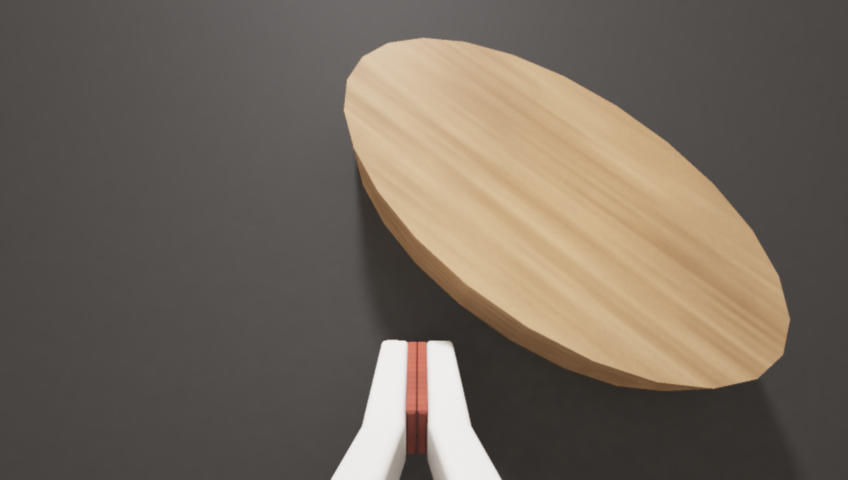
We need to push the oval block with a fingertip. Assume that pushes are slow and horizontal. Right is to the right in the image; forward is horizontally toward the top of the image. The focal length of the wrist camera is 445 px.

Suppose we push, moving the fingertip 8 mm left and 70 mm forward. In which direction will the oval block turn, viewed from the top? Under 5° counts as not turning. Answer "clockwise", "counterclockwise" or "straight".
clockwise
